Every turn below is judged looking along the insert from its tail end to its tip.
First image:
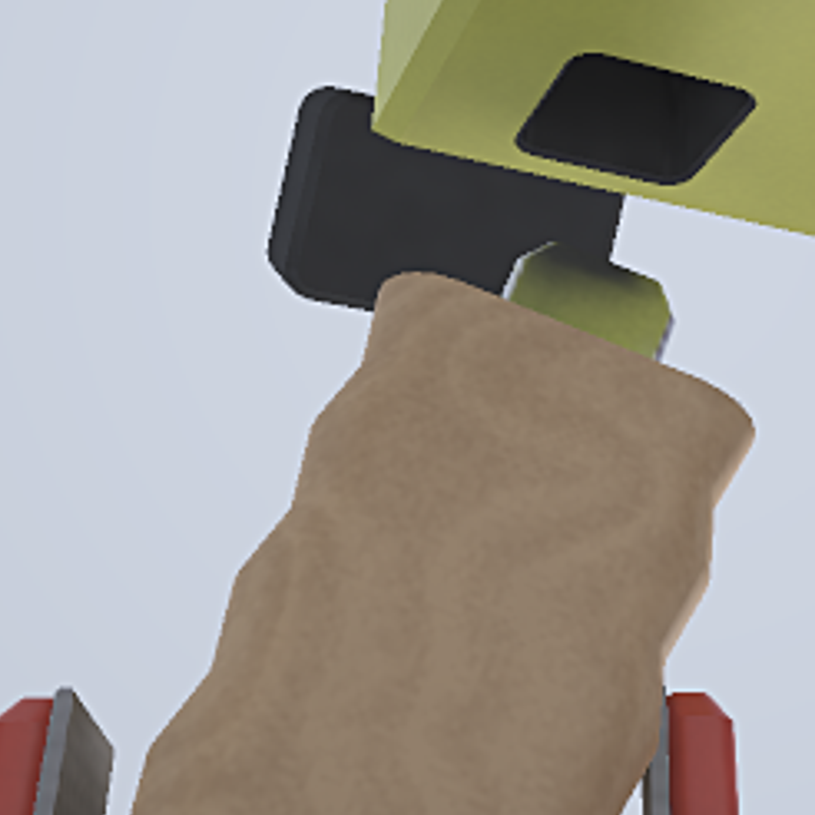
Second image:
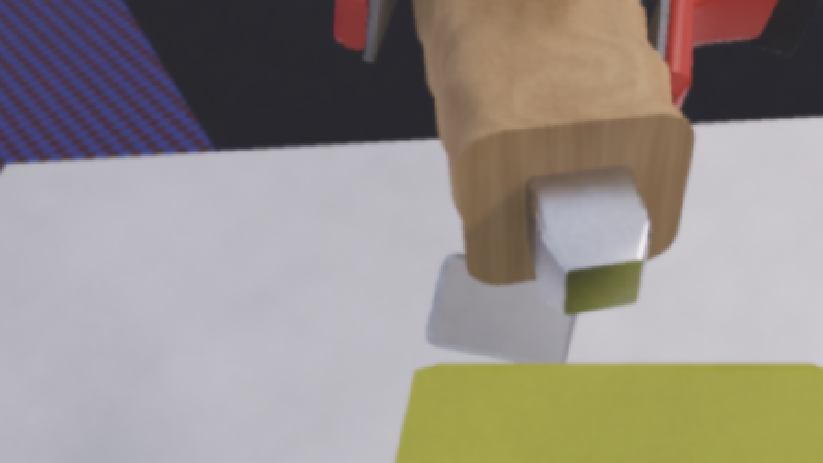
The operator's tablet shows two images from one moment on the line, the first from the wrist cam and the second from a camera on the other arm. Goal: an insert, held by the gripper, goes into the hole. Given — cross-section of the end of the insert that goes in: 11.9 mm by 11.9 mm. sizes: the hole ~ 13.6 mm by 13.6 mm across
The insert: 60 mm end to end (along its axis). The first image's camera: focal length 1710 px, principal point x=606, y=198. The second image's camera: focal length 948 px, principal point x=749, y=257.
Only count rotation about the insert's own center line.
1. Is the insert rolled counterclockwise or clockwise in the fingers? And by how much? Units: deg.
clockwise, 12.0°

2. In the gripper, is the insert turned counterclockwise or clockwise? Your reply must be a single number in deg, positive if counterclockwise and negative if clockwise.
-12.0
